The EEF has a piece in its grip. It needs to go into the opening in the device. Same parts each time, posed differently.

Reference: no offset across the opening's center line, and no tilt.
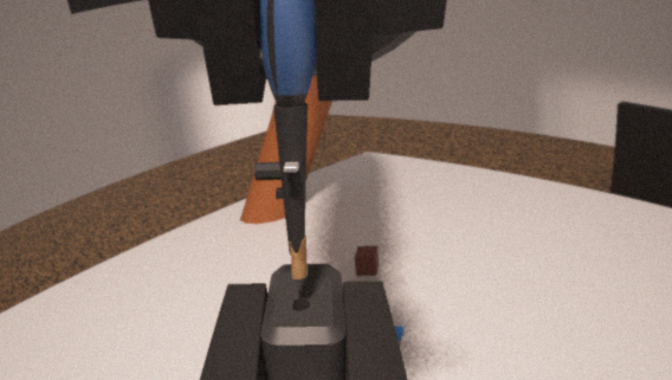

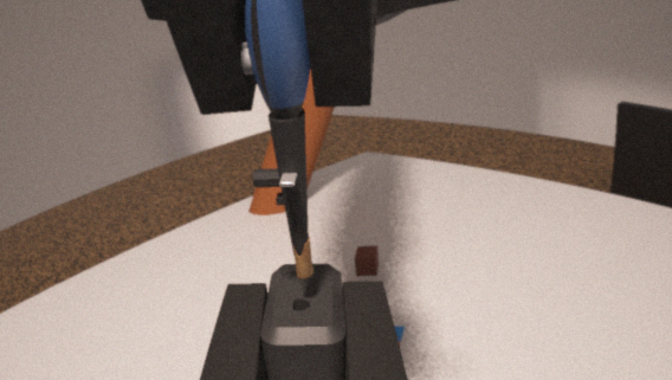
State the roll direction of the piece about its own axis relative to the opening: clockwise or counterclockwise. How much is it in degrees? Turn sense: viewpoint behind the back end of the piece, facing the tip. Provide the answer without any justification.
clockwise, 5.6°
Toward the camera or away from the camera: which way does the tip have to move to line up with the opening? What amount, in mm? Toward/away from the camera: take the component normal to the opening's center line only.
toward, 0.6 mm
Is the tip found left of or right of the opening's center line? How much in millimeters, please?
right, 1.0 mm
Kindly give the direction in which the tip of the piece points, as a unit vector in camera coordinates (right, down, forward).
[0.05, 0.75, 0.66]

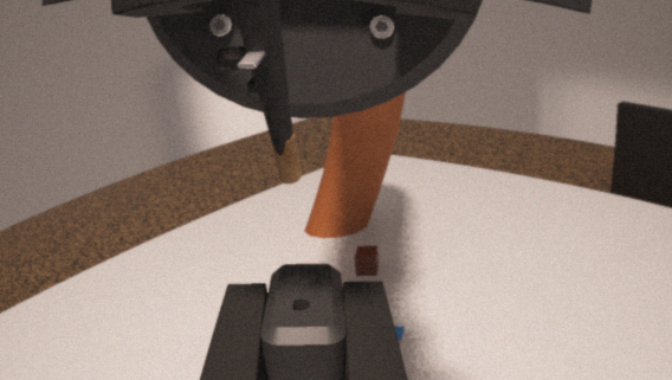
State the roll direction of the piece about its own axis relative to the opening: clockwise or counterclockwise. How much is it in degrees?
clockwise, 16.8°
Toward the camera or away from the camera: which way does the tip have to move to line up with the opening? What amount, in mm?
away, 7.7 mm
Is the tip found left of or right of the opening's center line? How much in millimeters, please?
left, 0.5 mm
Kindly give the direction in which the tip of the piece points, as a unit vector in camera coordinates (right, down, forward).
[0.09, 0.60, 0.80]

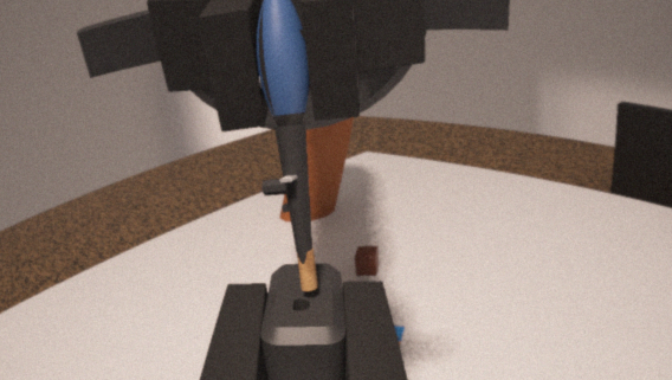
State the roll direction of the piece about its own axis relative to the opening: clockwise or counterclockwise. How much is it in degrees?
clockwise, 13.8°
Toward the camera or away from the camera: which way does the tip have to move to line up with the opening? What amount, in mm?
toward, 2.6 mm
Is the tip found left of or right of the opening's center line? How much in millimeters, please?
right, 1.9 mm
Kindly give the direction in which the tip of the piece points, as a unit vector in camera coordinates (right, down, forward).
[0.10, 0.94, 0.34]
